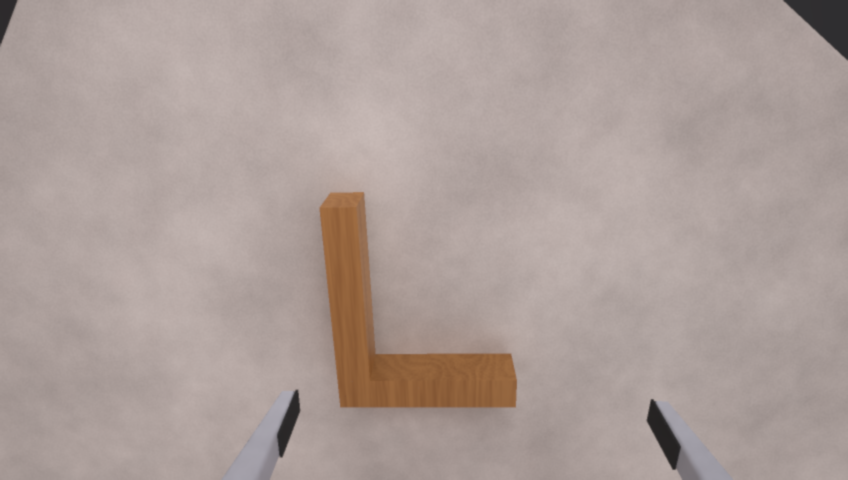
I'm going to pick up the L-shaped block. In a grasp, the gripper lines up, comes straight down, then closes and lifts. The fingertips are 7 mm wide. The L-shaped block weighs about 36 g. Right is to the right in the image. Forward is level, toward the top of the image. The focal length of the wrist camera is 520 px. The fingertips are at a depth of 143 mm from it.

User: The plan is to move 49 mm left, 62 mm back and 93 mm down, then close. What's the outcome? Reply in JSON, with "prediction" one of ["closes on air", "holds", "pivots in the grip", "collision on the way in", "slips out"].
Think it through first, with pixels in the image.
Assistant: Open fingertips: (259, 378) and (454, 383)
Their height above the table: 16 mm
Way in: a finger hits the L-shaped block at (456, 398).
Answer: {"prediction": "collision on the way in"}
